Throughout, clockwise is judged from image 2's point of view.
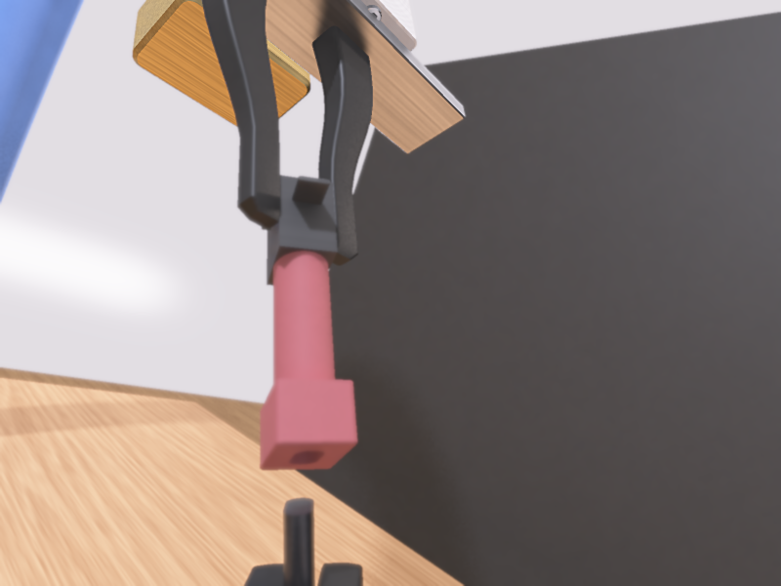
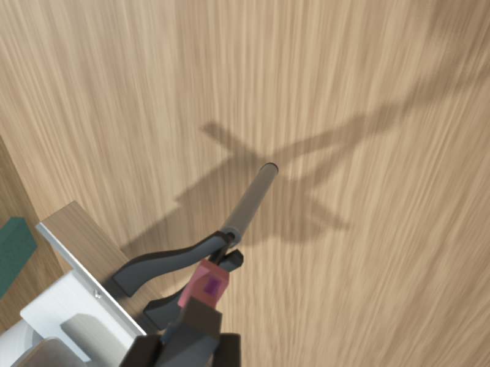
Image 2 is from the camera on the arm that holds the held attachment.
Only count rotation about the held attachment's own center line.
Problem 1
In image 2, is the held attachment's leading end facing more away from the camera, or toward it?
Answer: Away
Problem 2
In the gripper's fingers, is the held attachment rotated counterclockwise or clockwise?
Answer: Clockwise
